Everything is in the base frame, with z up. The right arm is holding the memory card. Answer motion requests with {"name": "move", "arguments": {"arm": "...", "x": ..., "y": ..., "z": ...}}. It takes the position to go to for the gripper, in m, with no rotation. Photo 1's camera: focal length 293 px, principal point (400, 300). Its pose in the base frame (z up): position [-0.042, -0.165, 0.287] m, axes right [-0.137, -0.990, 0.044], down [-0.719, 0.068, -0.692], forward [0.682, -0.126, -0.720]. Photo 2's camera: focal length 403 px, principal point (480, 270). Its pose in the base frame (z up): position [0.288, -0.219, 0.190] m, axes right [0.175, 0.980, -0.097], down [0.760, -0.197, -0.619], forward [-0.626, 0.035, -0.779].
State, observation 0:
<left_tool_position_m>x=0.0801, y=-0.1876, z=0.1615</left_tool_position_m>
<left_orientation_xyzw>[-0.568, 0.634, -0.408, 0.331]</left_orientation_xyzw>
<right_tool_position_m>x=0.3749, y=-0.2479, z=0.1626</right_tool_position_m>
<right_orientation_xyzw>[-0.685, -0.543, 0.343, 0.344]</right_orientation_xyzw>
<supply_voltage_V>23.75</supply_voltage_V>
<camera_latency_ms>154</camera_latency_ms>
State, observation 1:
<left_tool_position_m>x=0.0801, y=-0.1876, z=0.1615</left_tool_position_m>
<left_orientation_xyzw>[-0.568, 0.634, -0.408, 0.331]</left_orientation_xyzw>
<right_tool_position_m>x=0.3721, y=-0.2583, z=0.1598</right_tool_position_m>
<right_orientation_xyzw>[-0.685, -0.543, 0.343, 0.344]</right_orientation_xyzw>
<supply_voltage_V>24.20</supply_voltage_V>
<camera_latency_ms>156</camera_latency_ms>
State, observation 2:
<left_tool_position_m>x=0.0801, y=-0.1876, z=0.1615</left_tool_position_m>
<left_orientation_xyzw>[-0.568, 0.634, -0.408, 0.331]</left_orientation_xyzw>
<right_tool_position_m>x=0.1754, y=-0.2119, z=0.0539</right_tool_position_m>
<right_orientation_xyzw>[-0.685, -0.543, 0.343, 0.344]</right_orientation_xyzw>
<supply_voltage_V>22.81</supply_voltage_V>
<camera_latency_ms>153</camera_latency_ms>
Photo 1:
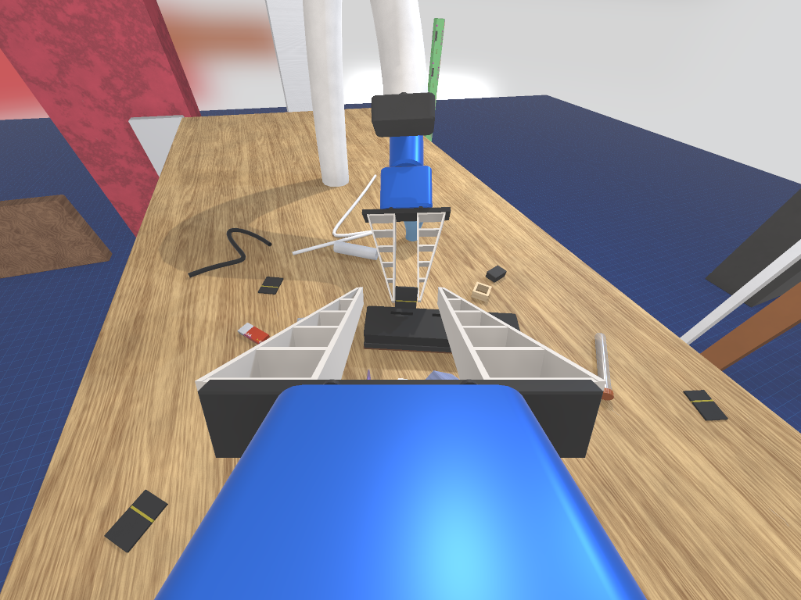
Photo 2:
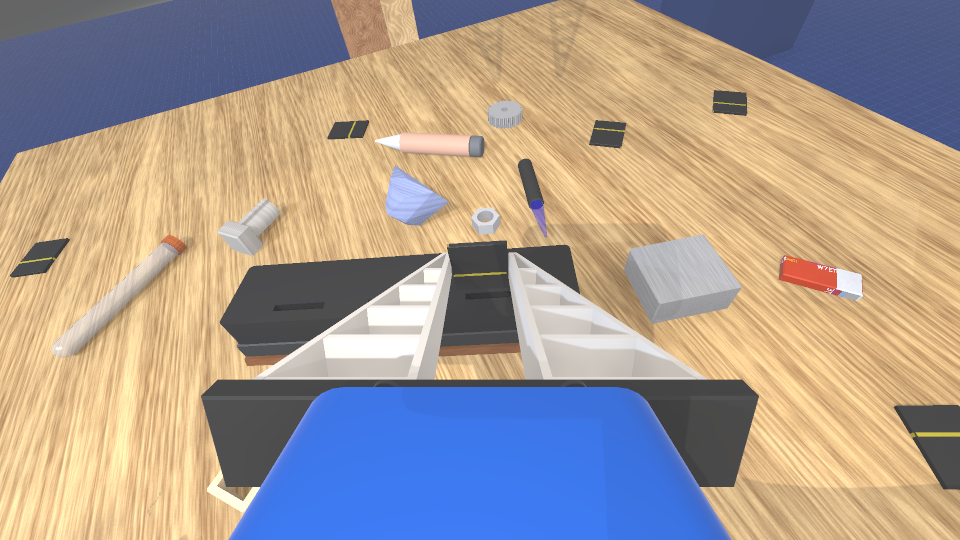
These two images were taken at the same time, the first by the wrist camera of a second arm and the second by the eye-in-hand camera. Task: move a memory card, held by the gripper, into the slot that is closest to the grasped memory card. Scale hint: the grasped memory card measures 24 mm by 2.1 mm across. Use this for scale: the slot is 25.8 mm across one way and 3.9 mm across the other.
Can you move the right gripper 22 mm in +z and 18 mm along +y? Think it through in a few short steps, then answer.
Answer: Now at x=0.1754, y=-0.2119, z=0.0539
Move by x=0.0000, y=0.0180, z=0.0220
x: 0.1754 + 0.0000 = 0.1754
y: -0.2119 + 0.0180 = -0.1939
z: 0.0539 + 0.0220 = 0.0759
Answer: {"name": "move", "arguments": {"arm": "right", "x": 0.1754, "y": -0.1939, "z": 0.0759}}
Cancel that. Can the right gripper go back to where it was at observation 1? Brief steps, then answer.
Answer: Now at x=0.1754, y=-0.2119, z=0.0539
Move by x=0.1967, y=-0.0464, z=0.1059
x: 0.1754 + 0.1967 = 0.3721
y: -0.2119 - 0.0464 = -0.2583
z: 0.0539 + 0.1059 = 0.1598
Answer: {"name": "move", "arguments": {"arm": "right", "x": 0.3721, "y": -0.2583, "z": 0.1598}}
